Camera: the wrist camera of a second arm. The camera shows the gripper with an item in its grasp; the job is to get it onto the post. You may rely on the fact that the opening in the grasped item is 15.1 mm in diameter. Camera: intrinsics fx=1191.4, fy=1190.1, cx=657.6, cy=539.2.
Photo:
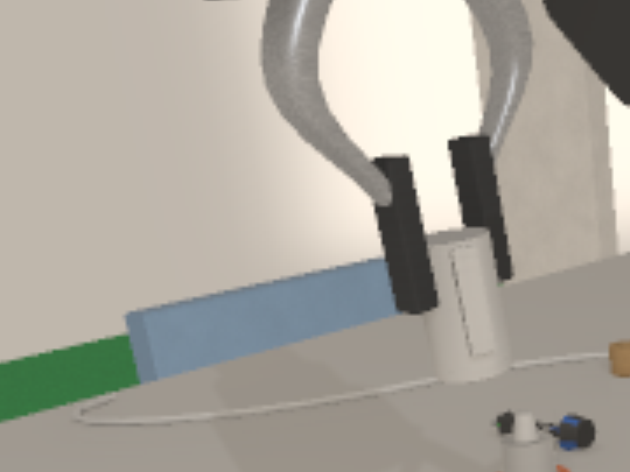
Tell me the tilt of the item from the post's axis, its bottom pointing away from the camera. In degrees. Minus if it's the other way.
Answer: 3
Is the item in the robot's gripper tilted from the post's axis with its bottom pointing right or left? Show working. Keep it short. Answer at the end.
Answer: Bottom at (474, 371)
30 mm back along its center line: (449, 244)
If it were straight, that would be at (457, 242)
The difference has a component of 8.1 px left
At about 4.45 px/mm, that's 8.1 / 4.45 = 1.8 mm
Its top leans asin(1.8 / 30) = 3° that way, so its bottom points right
So: Right
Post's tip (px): (523, 412)
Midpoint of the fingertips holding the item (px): (457, 294)
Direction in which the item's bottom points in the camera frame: [0.12, 0.90, 0.42]
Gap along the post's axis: 12.1 mm
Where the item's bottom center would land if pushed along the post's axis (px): (481, 420)
